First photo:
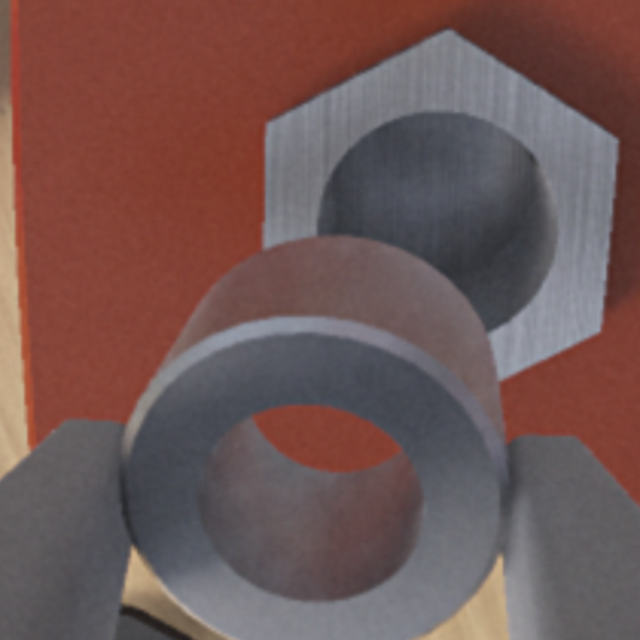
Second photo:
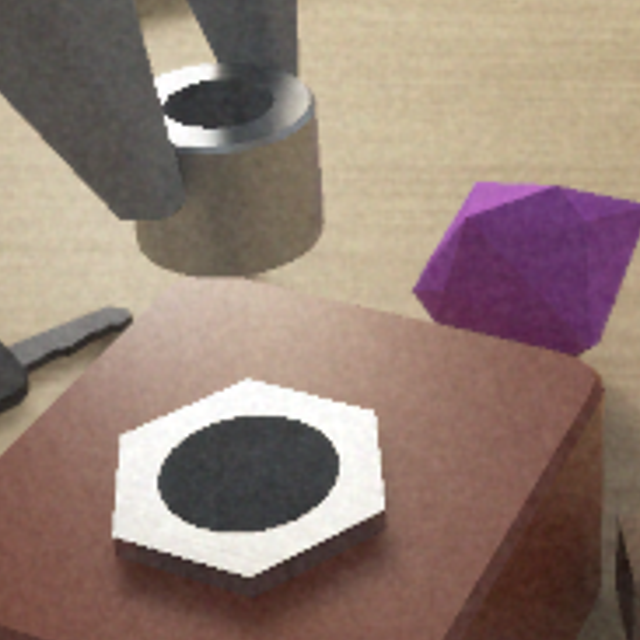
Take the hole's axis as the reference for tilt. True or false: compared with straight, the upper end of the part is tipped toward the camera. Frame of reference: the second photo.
False
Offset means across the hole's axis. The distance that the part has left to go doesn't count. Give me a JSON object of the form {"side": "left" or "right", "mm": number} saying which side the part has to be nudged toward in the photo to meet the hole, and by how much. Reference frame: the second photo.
{"side": "left", "mm": 1.7}
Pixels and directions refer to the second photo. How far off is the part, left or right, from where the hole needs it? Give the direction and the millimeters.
1.7 mm right
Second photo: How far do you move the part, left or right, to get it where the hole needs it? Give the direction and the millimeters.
1.7 mm left
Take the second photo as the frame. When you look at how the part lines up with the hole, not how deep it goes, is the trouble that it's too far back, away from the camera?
Yes
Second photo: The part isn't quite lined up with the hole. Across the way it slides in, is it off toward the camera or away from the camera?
away
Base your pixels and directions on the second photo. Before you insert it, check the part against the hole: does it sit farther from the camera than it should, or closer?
Farther
